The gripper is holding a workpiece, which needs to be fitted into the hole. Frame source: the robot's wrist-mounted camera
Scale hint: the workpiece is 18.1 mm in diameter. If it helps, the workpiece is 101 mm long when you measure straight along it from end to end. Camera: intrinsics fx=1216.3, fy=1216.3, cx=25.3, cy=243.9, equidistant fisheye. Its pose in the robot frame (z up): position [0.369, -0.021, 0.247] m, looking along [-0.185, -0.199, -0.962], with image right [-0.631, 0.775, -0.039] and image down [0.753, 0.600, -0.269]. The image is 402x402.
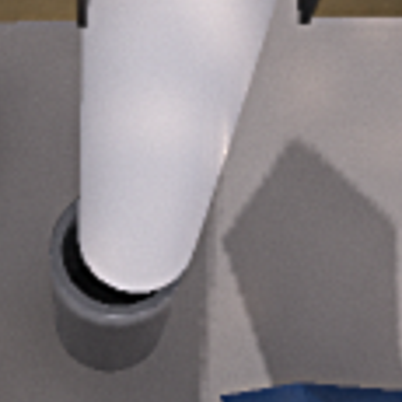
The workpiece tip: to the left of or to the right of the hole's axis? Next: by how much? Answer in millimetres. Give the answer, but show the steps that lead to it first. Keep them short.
Tip at (136, 239), hole at (118, 250)
Gap along the axis ≈ 10.4 mm
Pushed straight in, it lands at (133, 256)
Its miss has a component of 15.7 px to the right
Scale that way ≈ 6.05 px/mm
Offset = 15.7 / 6.05 = 2.6 mm
Answer: 2.6 mm right
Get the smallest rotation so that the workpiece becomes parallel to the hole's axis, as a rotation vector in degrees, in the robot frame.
[-1, 1, 0]
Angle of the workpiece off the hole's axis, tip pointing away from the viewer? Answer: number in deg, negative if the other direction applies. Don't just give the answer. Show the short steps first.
If it were straight, the workpiece would be seen about 16° from end-on
It's seen about 17° from end-on
Its tail end leans 17 - 16 = 1° away from the viewer, so its tip points toward the viewer
Answer: -1
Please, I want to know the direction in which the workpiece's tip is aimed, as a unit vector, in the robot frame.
[0.02, 0.01, -1.00]
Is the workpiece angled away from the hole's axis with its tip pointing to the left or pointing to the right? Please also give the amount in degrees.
0°
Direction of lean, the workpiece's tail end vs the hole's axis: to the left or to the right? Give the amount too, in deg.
0°
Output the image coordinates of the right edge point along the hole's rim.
(174, 259)
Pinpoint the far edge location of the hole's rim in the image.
(126, 196)
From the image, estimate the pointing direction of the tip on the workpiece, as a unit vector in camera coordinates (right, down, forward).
[0.04, 0.29, 0.96]
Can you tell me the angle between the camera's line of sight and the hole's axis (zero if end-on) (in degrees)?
15
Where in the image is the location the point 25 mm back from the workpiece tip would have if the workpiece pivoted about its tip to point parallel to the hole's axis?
(145, 189)
